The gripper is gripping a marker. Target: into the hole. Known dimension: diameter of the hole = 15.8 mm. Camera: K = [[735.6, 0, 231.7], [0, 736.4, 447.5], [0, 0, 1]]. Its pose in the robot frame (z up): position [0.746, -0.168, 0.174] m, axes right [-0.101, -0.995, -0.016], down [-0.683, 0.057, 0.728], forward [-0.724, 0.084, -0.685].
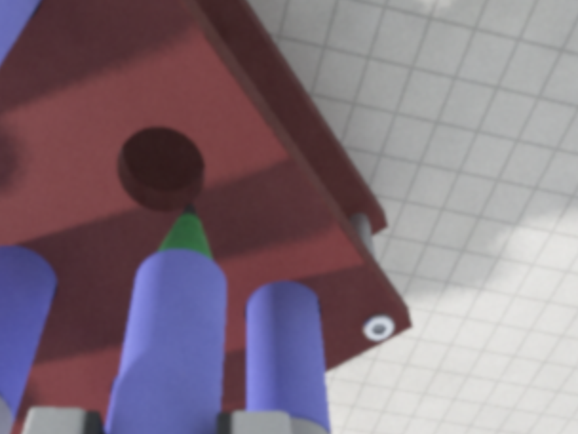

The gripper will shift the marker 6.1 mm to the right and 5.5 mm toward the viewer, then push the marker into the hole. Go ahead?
Not yet. That move goes the wrong way. Tilt the marker's rear end 4° toward the viewer, pivoting on its leading end. Shift the marker 6.1 mm to the left and 5.5 mm toward the viewer. Then guide it straight in.

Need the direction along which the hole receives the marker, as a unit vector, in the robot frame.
[0.00, 0.00, -1.00]

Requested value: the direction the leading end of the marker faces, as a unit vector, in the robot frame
[0.07, -0.02, -1.00]

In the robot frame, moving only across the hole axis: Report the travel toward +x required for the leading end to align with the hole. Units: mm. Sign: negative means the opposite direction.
+7.0

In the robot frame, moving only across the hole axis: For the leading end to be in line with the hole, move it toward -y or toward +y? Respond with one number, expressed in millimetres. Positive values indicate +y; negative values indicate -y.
+4.3

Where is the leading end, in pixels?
(190, 206)

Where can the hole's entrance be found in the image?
(161, 171)

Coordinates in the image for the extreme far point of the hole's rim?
(156, 211)

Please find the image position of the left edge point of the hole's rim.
(116, 162)

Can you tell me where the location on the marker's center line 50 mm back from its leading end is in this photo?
(167, 410)

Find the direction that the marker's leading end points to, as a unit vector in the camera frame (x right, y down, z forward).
[0.03, -0.78, 0.63]

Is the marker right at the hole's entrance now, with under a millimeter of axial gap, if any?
Yes

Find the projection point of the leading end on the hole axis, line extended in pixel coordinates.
(161, 172)

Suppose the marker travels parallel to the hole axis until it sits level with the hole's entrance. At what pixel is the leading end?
(190, 205)
